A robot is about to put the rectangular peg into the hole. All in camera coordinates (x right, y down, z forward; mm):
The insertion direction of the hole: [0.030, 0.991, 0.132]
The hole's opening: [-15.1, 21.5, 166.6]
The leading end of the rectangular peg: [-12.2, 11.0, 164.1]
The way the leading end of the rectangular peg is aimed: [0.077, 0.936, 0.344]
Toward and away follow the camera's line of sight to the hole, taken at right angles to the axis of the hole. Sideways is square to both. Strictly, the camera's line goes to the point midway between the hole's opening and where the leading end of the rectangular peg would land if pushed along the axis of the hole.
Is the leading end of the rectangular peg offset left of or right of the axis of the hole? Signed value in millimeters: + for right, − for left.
3.0

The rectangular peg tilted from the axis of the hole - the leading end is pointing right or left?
right

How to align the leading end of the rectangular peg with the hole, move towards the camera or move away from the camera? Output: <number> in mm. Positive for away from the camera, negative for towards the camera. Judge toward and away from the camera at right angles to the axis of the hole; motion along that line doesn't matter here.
1.3

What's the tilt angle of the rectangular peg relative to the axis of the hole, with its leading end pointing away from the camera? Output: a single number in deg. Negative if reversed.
12
